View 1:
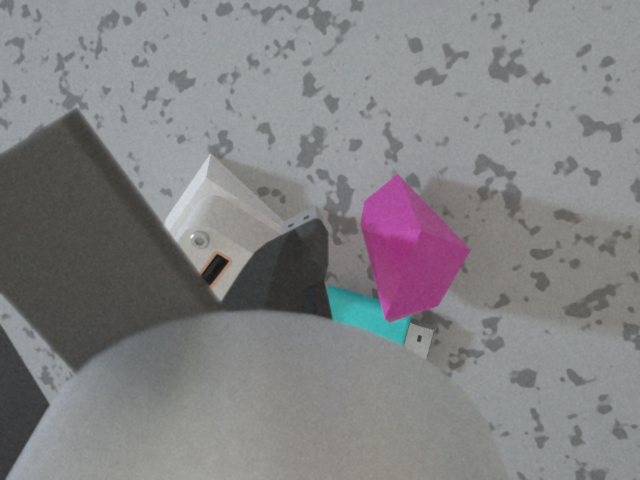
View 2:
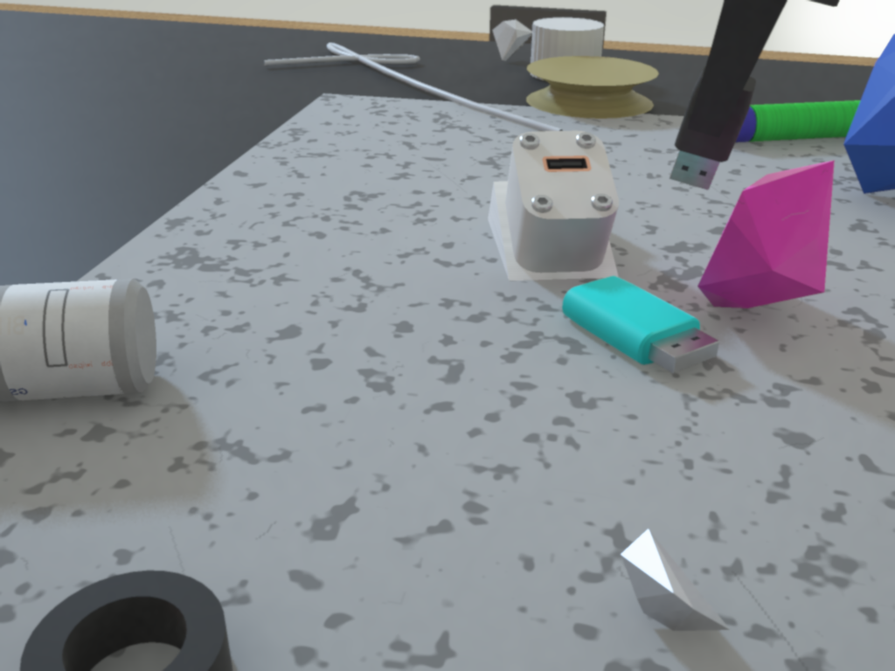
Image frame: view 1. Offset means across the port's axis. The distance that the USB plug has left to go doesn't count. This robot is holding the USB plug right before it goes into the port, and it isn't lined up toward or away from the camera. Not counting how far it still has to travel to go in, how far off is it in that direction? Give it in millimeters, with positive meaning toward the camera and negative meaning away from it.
+27.8 mm
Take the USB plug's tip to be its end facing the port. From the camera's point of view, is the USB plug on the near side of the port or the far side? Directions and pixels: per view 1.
The near side.
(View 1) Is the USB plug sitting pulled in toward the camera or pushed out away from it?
Pulled in toward the camera, 27.8 mm.
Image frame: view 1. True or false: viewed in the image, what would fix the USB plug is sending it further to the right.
False
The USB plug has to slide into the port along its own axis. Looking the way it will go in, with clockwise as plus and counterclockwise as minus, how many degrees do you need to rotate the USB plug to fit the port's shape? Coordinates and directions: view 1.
-25°
